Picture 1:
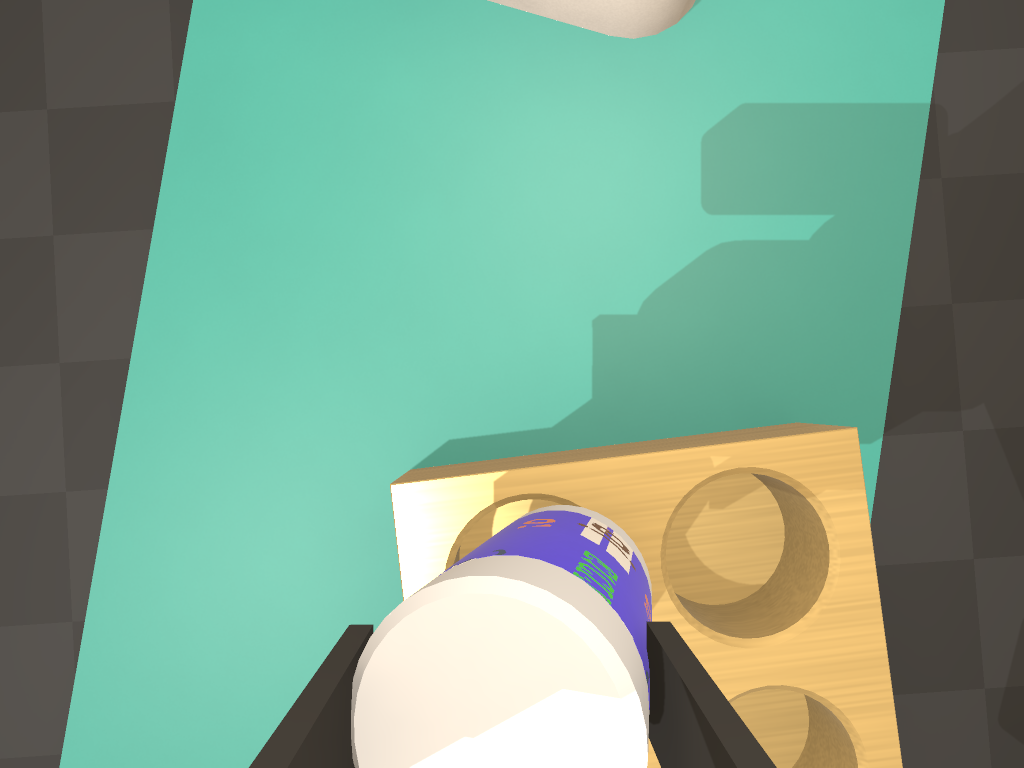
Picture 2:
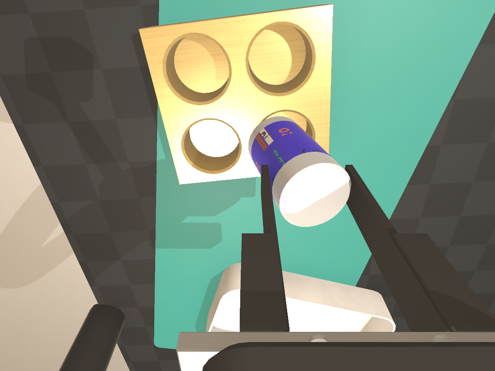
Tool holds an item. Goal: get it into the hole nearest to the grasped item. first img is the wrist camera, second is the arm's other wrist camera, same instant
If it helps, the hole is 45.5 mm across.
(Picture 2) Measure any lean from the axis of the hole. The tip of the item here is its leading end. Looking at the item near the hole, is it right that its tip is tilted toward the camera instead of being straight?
Yes

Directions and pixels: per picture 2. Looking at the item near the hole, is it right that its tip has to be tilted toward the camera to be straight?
No

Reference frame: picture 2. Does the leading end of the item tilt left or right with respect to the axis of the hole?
left

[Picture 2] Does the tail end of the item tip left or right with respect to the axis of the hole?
right
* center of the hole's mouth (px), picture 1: [534, 584]
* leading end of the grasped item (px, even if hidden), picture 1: [566, 588]
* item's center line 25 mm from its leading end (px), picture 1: [550, 617]
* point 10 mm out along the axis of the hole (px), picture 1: [535, 595]
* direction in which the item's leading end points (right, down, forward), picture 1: [0.23, 0.05, 0.97]
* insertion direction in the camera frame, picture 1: [-0.01, 0.02, 1.00]
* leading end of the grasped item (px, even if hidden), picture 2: [274, 142]
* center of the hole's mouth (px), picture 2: [284, 139]
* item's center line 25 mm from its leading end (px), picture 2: [285, 156]
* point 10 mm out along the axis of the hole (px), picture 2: [286, 144]
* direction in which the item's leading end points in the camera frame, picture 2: [-0.23, -0.52, 0.82]
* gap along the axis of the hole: 4.9 mm
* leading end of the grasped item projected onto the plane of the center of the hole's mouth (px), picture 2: [274, 140]
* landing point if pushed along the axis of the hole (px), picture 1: [564, 583]
